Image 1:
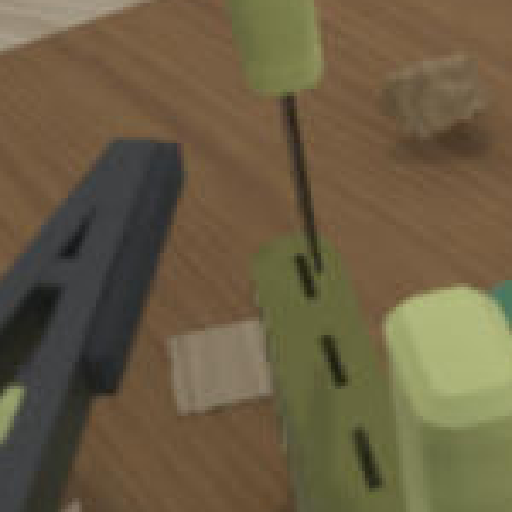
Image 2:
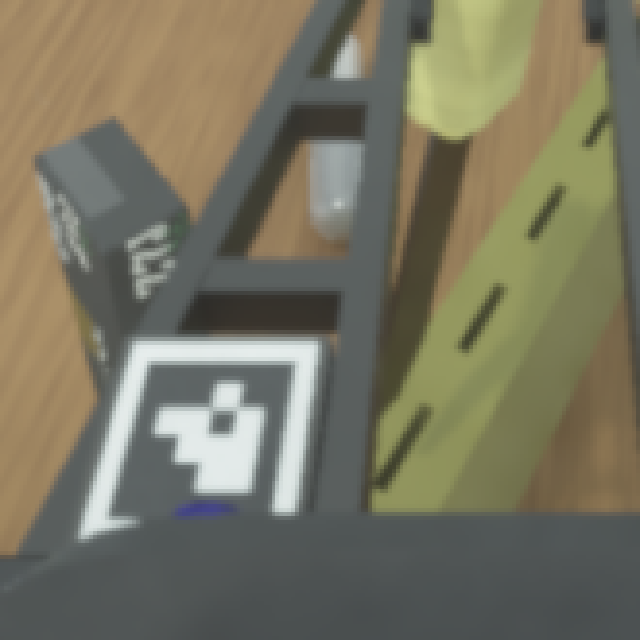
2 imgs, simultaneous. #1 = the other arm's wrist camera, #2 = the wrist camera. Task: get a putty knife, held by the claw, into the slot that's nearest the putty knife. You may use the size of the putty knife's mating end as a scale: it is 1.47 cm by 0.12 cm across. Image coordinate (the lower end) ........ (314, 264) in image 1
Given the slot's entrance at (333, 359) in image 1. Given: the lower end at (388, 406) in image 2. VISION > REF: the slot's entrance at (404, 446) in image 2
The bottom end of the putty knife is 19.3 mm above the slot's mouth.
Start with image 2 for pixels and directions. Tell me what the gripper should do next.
Tilt the putty knife's upper end 10.8 degrees left and 13.2 degrees towards the camera, pivoting on its lower end. Move the putty knife 3 mm right and 4 mm away from the camera. Then push it straight in.
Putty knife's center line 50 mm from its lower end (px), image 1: (282, 79)
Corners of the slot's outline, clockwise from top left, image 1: (318, 336), (331, 332), (349, 384), (335, 387)
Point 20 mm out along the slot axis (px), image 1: (320, 276)
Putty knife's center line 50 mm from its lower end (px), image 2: (451, 136)
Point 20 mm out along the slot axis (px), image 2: (404, 377)
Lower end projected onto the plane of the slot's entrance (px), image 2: (389, 473)
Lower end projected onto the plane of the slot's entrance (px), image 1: (327, 344)
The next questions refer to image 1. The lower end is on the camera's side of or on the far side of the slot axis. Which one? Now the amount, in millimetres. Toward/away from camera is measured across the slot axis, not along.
Far side, 5 mm
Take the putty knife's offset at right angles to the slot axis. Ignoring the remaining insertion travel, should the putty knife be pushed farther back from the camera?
No.
